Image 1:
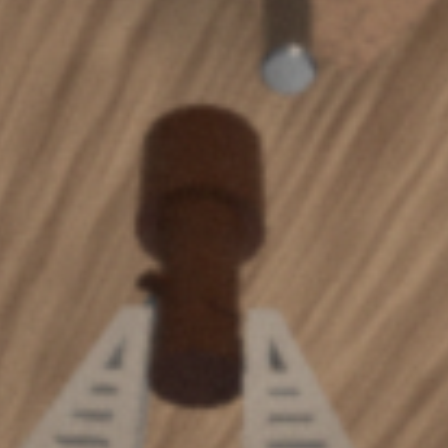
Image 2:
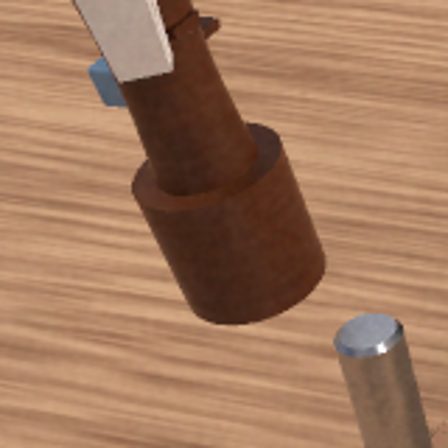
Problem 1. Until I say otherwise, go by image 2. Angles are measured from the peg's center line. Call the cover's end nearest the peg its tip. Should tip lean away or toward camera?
toward

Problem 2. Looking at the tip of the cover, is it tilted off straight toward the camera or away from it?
Away

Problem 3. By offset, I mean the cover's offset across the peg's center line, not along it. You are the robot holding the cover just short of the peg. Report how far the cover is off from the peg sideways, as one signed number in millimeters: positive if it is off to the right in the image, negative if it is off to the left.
-12 mm

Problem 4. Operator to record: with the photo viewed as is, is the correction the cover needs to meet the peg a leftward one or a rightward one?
Rightward

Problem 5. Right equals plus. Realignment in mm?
12 mm

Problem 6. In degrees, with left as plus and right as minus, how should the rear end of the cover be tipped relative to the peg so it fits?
-4.5°

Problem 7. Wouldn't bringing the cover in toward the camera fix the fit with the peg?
Yes

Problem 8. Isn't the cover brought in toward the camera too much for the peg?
No
